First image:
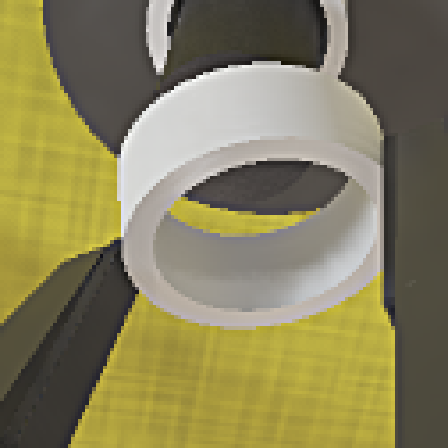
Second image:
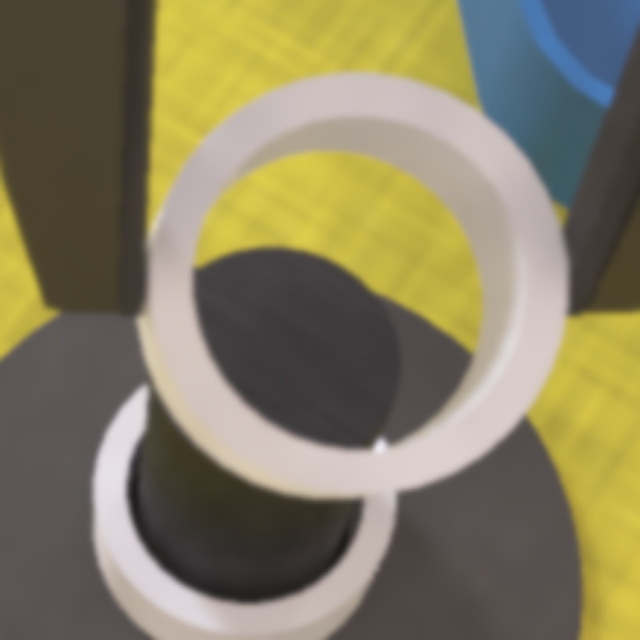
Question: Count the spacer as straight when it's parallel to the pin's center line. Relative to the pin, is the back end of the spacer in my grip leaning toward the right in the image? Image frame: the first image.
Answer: Yes
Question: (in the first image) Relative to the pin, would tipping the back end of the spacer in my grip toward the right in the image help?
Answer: No
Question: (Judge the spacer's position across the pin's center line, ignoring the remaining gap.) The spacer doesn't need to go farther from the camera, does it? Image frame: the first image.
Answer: Yes, it does.
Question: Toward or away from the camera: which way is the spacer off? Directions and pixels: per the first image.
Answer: Toward the camera
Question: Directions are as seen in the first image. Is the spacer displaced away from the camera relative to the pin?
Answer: No
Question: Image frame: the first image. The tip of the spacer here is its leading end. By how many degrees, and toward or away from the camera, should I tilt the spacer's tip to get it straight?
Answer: 15 degrees, away from the camera.
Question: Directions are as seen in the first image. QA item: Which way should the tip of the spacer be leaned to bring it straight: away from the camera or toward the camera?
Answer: The tip should be leaned 15° away from the camera.
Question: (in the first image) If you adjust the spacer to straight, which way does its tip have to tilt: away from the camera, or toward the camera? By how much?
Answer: Away from the camera, 15 degrees
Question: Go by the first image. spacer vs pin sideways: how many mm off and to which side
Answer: 3.3 mm, right
